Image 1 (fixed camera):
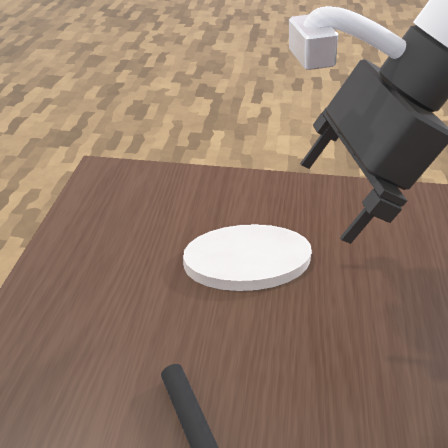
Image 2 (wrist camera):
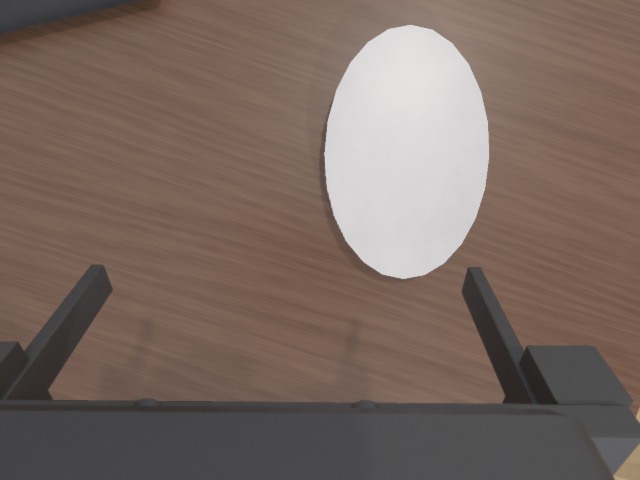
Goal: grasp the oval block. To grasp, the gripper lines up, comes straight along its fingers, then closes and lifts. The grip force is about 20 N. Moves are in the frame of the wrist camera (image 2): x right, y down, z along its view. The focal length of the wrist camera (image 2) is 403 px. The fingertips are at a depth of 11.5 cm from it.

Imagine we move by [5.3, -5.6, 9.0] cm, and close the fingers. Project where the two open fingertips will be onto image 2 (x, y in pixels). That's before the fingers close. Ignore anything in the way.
[305, 150] and [504, 151]

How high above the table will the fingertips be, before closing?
1.0 cm

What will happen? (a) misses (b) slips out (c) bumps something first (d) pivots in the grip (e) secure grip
e

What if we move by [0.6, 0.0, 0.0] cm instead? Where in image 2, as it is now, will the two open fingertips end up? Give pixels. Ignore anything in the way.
[128, 277] and [484, 280]

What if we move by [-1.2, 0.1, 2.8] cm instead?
[117, 273] and [403, 275]

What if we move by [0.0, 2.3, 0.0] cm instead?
[108, 358] and [464, 361]

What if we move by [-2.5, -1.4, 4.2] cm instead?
[101, 231] and [361, 233]

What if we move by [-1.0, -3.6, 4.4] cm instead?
[142, 176] and [399, 177]

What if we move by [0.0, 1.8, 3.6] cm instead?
[159, 318] and [429, 320]

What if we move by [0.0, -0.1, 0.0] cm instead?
[108, 274] and [464, 276]
